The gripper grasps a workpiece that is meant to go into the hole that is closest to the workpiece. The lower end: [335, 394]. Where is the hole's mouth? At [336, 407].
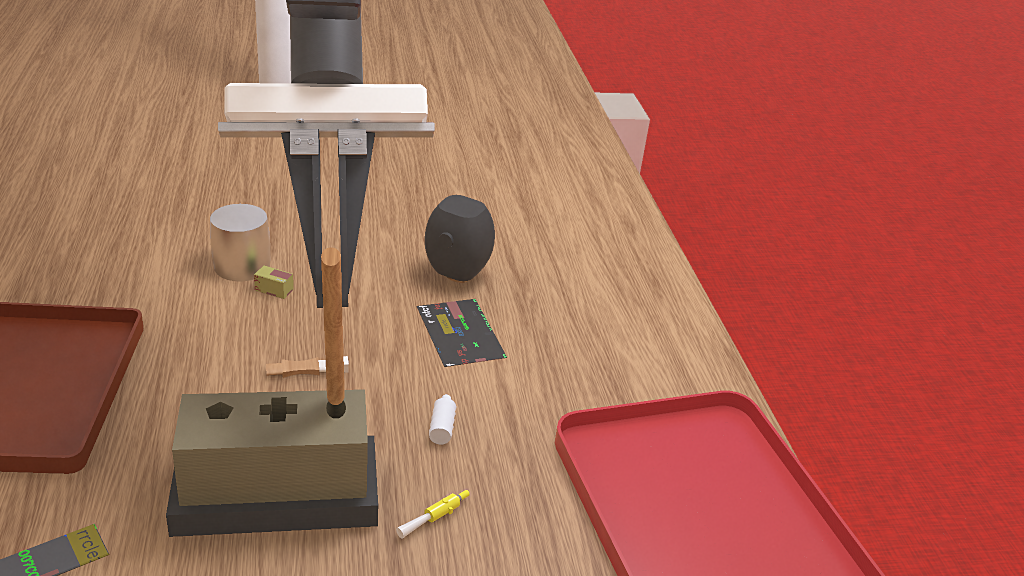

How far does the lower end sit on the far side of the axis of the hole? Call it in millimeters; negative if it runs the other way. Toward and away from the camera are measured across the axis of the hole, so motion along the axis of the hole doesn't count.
2

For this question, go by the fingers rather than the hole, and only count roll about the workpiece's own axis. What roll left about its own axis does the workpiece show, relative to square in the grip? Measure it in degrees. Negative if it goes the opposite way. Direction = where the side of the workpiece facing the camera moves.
0

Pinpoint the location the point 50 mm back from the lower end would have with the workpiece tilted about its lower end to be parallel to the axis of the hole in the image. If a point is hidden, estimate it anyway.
[335, 333]

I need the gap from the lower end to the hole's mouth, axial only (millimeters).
9 mm

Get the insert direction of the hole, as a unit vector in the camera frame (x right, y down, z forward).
[-0.10, 0.82, 0.56]

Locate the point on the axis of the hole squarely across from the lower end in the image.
[336, 397]

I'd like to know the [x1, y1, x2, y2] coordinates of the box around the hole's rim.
[326, 397, 345, 418]

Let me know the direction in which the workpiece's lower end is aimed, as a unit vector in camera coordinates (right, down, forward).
[-0.07, 0.82, 0.56]

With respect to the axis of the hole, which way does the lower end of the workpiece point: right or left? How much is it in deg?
right, 1 deg

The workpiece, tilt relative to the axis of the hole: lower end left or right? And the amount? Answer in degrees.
right, 1 deg

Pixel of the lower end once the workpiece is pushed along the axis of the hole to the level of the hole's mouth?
[335, 405]

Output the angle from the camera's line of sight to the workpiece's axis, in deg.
50 deg
